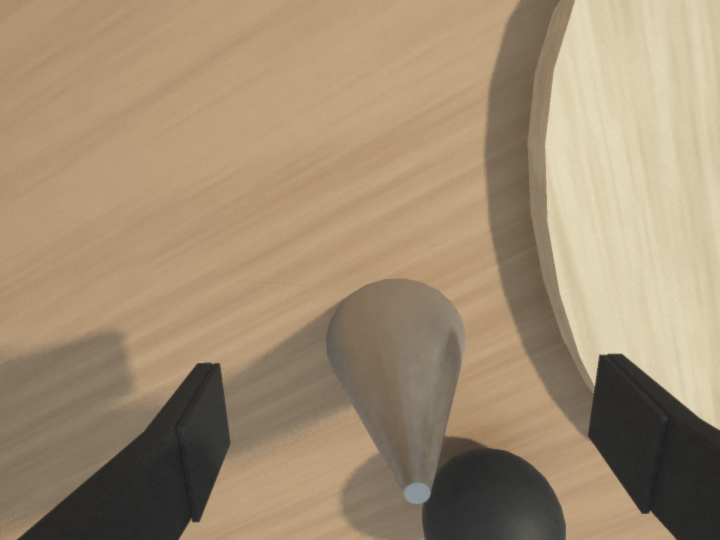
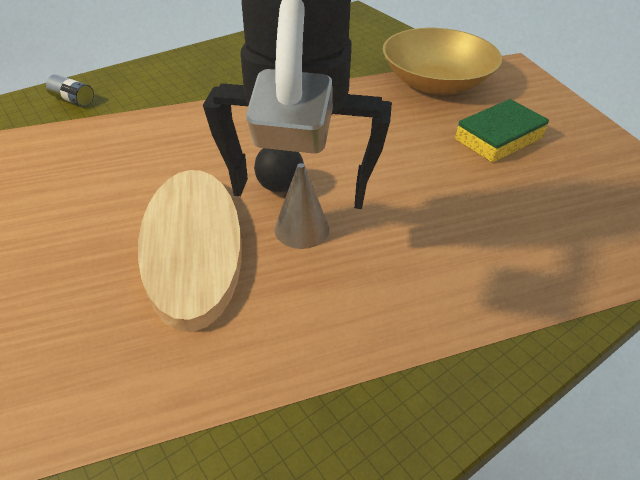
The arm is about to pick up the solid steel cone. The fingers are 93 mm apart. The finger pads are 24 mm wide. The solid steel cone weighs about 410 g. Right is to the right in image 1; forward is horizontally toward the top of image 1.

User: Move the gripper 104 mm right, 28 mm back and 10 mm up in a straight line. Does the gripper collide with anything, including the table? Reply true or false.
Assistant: true
